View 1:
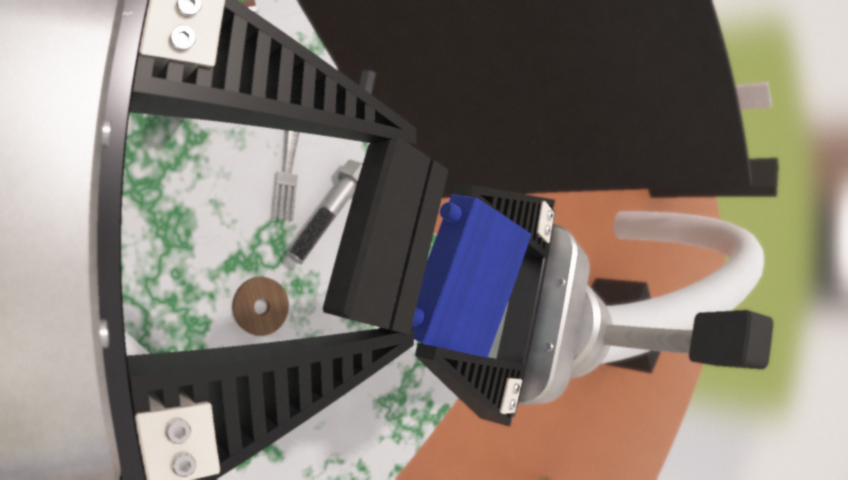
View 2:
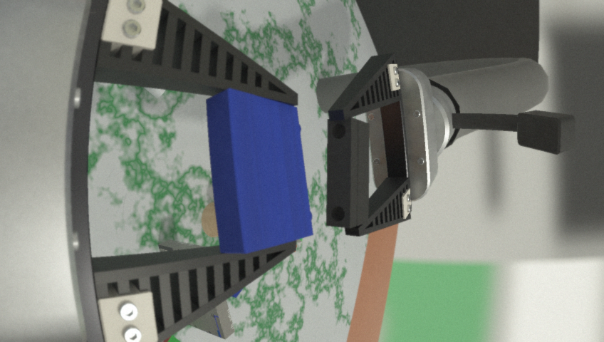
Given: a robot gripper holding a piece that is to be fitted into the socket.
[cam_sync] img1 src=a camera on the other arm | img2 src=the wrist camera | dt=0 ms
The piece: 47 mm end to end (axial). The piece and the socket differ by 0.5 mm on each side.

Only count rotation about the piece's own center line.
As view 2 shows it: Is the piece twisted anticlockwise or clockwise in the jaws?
Anticlockwise
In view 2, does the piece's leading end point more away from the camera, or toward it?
Away
